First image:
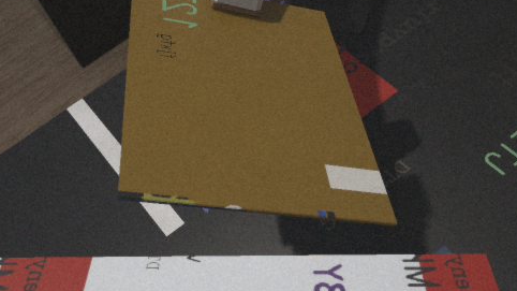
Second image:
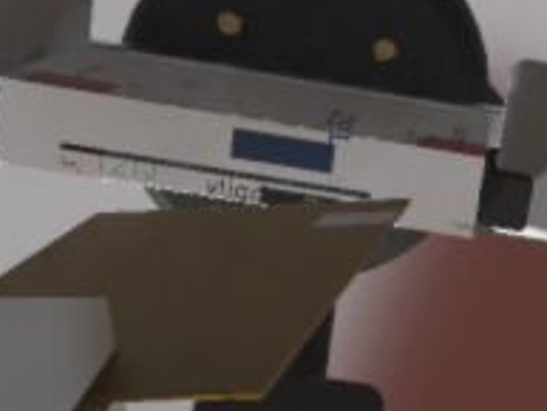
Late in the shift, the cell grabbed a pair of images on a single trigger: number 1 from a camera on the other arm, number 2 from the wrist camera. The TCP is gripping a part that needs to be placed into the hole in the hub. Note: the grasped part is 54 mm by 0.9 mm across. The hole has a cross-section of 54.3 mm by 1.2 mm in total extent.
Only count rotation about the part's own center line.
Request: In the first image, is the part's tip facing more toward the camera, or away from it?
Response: toward
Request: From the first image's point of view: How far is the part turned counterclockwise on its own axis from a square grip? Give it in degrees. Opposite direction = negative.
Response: 1
